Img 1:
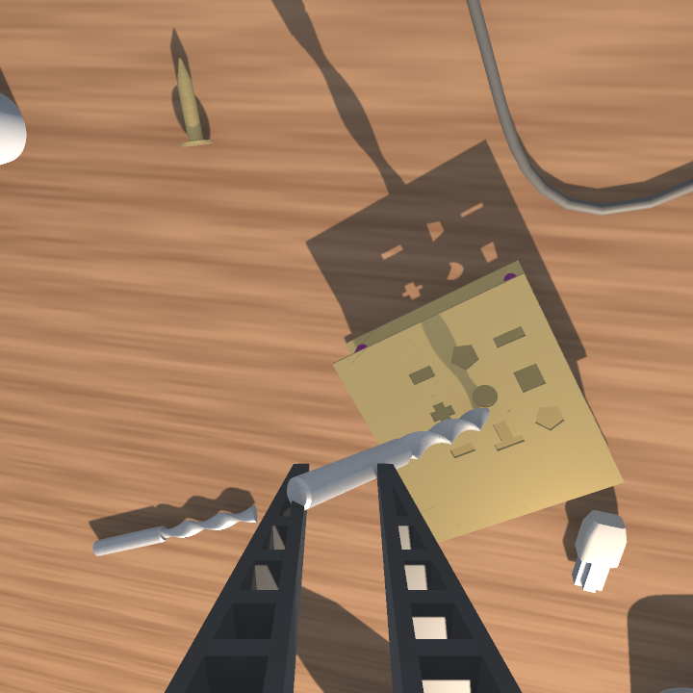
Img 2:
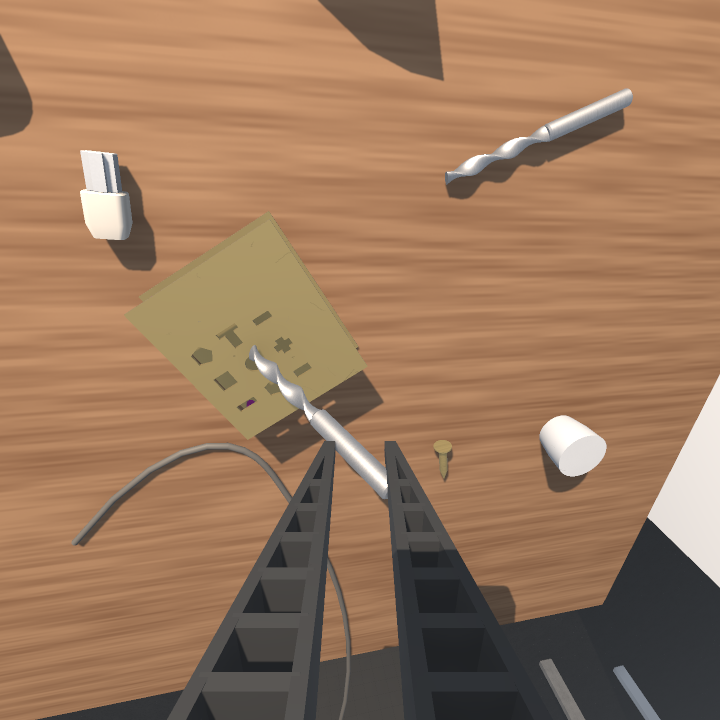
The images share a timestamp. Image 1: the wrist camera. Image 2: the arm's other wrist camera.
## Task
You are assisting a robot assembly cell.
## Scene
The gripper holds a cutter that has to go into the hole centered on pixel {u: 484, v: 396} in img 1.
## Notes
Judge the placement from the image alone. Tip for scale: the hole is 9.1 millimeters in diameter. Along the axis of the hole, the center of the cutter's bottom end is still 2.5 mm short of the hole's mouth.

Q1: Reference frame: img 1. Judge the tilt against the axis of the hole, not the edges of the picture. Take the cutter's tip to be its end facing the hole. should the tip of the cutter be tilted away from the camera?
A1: no

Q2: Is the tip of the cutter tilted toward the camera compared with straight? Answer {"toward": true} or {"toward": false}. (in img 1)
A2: {"toward": false}

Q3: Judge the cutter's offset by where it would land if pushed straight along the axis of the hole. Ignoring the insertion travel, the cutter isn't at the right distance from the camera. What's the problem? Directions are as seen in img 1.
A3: It's too far from the camera.

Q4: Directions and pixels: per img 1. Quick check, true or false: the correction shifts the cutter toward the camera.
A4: True

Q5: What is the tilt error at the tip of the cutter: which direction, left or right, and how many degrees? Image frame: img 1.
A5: Right, 26.6°
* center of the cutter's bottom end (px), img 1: (483, 417)
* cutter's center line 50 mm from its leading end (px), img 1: (408, 448)
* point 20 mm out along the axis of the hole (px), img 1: (486, 420)
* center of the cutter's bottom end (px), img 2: (252, 352)
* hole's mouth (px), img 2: (254, 363)
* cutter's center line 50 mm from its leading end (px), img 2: (311, 411)
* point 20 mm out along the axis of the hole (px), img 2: (253, 383)
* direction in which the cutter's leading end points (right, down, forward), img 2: [-0.64, -0.49, 0.59]
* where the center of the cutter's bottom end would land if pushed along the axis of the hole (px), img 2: (252, 350)
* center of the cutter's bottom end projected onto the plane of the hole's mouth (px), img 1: (483, 414)
